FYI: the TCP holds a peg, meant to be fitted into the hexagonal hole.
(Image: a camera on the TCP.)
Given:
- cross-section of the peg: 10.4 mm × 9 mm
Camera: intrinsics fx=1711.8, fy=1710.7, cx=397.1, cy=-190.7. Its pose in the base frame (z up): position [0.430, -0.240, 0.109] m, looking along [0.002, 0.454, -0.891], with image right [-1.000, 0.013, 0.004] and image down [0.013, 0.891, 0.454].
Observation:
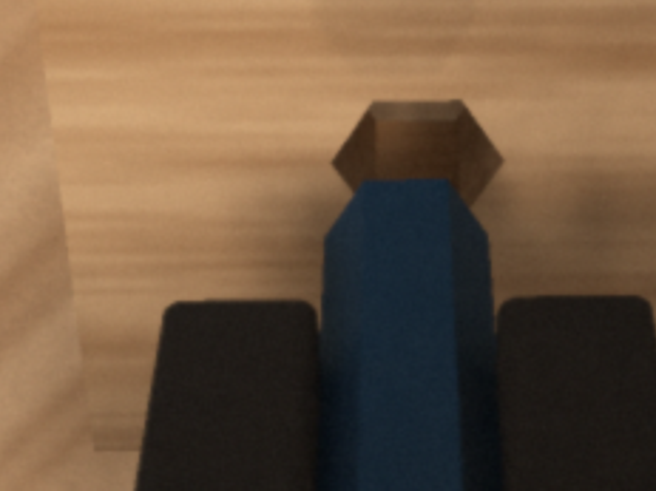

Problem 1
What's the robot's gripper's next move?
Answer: Shift the peg 1 mm right and 2 mm farther from the camera. Then guide it straight in.
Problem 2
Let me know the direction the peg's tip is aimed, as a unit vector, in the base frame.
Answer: [0.00, 0.00, -1.00]
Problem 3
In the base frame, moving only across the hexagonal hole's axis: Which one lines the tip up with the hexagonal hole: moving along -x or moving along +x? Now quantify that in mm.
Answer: 1 mm -x
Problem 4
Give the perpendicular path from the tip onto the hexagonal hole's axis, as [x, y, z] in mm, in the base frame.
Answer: [-0.8, 2.1, 0.0]
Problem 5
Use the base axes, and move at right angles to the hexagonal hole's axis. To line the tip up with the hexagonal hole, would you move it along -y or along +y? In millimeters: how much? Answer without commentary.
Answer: 2 mm +y
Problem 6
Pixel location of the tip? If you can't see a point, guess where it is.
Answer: (406,229)
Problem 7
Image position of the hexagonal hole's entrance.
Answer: (417,162)
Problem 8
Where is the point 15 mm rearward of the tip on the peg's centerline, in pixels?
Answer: (408,409)
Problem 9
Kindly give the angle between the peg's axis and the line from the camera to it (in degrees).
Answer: 41
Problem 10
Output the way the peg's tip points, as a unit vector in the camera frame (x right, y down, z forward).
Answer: [0.00, -0.45, 0.89]
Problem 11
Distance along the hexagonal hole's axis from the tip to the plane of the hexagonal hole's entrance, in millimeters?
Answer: 9 mm
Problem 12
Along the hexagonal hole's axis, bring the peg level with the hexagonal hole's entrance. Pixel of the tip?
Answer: (405,137)
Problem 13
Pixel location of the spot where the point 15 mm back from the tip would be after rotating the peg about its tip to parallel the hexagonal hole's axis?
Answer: (408,409)
